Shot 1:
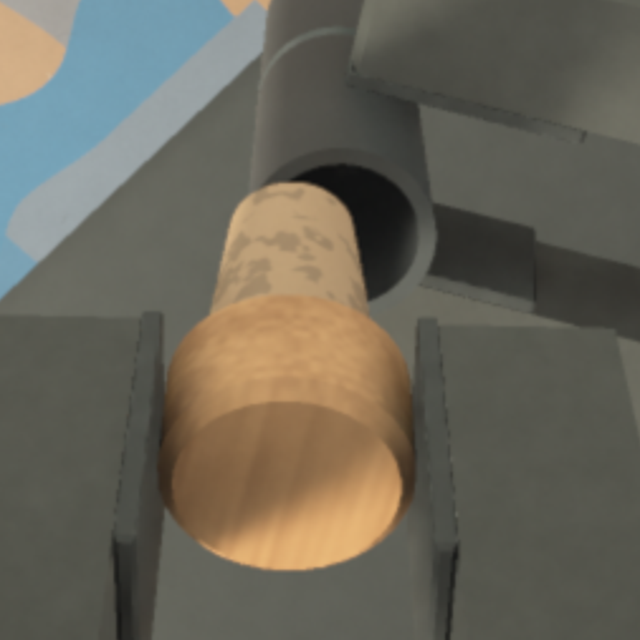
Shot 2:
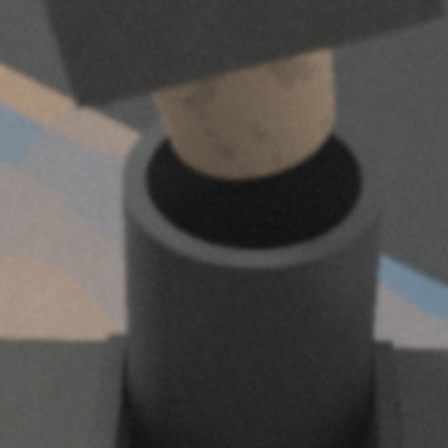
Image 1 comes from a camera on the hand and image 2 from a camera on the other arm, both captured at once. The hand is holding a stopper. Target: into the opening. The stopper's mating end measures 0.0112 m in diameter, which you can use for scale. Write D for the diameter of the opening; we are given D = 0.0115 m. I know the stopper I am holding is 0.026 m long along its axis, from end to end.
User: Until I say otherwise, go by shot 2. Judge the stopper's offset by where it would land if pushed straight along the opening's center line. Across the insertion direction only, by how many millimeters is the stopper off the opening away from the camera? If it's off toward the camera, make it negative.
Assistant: +3.6 mm
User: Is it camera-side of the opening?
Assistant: No.
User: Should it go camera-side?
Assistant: Yes.
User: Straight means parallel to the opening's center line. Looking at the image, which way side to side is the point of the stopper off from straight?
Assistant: Right
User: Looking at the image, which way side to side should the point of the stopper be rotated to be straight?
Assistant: Left
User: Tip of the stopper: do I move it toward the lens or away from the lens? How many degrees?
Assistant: Toward the lens, 3°
